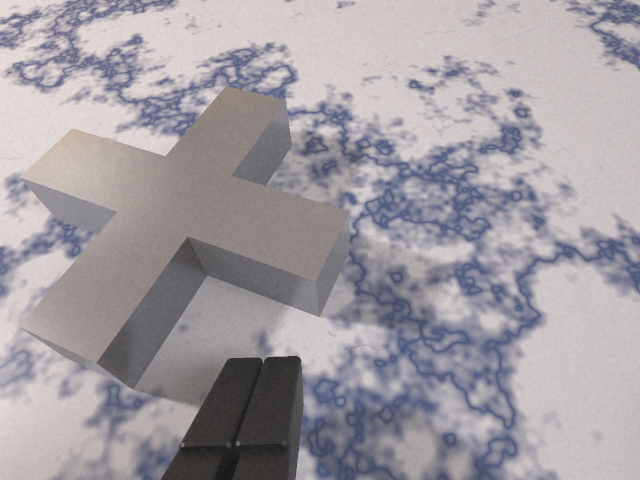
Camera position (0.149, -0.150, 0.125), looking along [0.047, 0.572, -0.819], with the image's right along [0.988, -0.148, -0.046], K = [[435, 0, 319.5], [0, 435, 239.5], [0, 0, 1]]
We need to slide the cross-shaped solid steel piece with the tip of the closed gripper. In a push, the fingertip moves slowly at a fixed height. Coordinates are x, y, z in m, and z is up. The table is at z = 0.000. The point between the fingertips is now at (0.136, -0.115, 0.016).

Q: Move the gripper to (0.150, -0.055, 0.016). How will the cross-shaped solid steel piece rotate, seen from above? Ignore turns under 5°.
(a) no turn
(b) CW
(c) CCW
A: c
